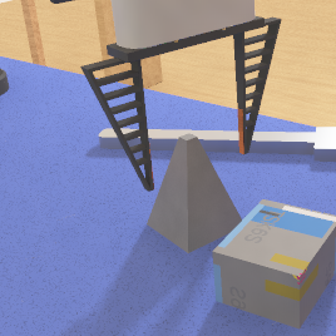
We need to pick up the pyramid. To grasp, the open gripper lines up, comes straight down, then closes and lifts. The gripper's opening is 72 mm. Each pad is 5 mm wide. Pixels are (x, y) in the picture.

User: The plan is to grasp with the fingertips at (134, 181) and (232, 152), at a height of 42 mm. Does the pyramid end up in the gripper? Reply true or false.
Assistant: true
